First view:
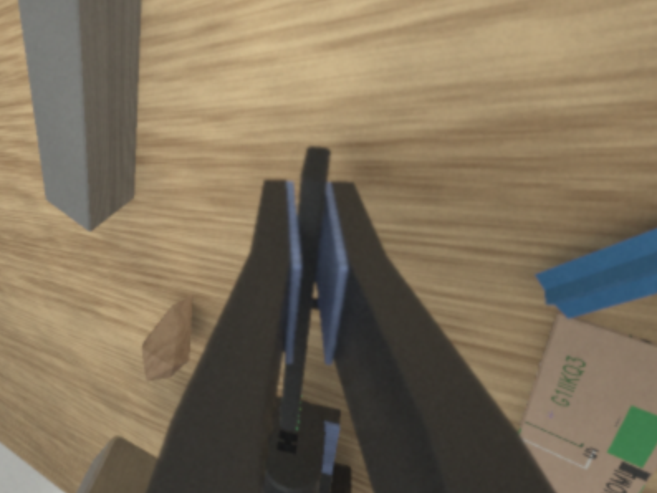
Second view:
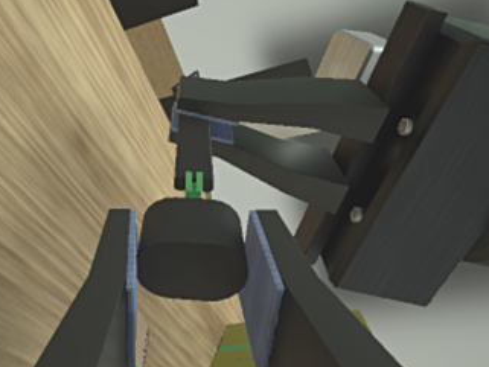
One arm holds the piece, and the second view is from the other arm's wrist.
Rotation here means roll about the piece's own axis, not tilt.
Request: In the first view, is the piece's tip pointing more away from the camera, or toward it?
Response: Away
